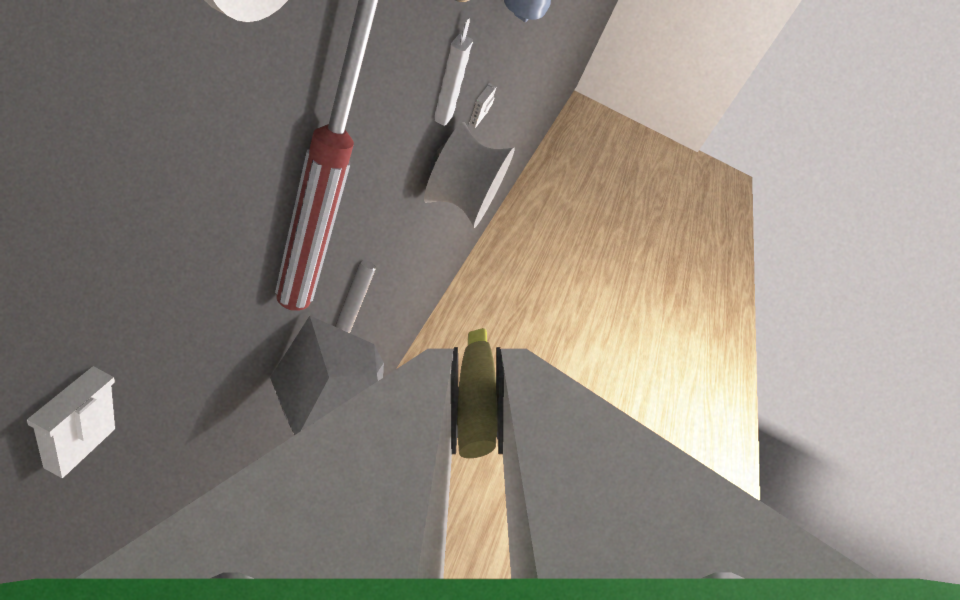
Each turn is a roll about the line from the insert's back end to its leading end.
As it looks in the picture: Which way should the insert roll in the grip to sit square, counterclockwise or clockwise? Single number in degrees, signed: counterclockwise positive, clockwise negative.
-16
